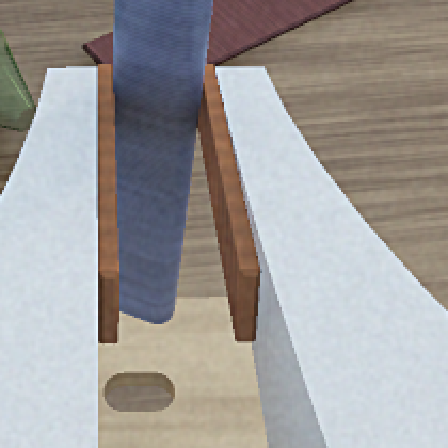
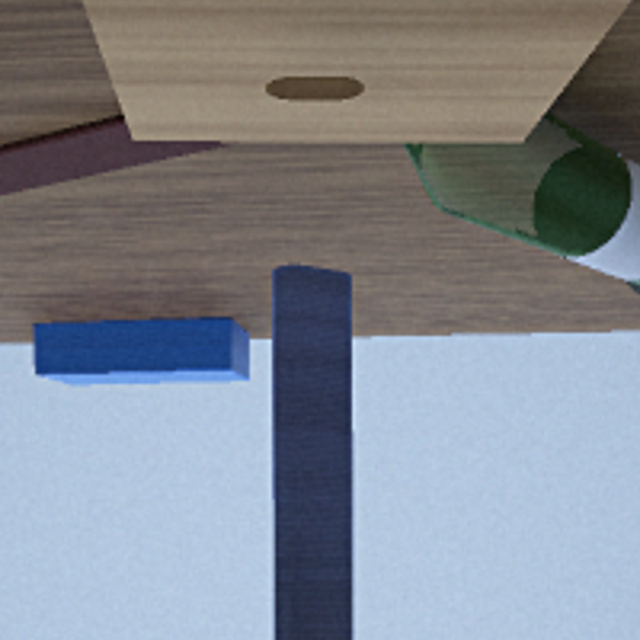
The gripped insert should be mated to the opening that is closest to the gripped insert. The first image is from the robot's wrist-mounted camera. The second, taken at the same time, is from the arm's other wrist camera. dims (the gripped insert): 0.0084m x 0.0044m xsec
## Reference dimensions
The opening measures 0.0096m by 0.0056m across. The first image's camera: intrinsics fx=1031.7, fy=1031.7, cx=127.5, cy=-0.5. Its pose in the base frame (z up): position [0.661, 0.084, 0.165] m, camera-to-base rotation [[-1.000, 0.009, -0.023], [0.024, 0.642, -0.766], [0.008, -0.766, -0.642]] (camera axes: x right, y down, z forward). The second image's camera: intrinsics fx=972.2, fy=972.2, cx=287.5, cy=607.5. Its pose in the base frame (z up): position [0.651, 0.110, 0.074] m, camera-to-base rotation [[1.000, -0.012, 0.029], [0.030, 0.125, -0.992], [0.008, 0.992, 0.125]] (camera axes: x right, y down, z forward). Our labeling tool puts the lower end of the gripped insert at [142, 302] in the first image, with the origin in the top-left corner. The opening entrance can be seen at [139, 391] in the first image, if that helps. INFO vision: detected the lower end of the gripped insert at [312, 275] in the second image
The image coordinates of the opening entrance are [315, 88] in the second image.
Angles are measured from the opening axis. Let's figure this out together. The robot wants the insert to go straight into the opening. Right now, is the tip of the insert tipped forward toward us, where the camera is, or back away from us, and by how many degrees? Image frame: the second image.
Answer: Back away from us, 9 degrees.
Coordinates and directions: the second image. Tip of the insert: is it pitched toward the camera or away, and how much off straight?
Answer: Away, 9°
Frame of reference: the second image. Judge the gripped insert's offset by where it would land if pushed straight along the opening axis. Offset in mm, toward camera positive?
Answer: -3 mm
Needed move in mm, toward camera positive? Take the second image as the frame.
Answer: 3 mm
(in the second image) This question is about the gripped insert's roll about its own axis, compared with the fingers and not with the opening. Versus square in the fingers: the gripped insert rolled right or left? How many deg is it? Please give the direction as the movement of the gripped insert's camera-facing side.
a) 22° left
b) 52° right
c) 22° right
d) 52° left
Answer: c
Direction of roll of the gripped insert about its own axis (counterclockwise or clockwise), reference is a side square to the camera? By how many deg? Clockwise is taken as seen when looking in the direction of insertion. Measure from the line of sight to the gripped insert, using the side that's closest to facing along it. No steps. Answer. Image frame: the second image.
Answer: Clockwise, 25°
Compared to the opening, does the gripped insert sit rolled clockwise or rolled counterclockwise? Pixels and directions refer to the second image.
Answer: Clockwise
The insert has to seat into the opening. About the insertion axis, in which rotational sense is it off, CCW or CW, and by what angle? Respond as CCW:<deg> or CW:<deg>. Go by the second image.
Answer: CW:22
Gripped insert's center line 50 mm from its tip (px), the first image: [159, 53]
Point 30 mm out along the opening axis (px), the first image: [143, 255]
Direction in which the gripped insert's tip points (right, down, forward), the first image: [-0.02, 0.66, 0.75]
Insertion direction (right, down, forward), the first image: [-0.01, 0.77, 0.64]
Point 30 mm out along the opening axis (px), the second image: [316, 407]
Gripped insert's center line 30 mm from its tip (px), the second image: [313, 573]
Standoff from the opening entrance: 17 mm
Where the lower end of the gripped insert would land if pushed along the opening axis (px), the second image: [311, 99]
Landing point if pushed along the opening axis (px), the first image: [140, 373]
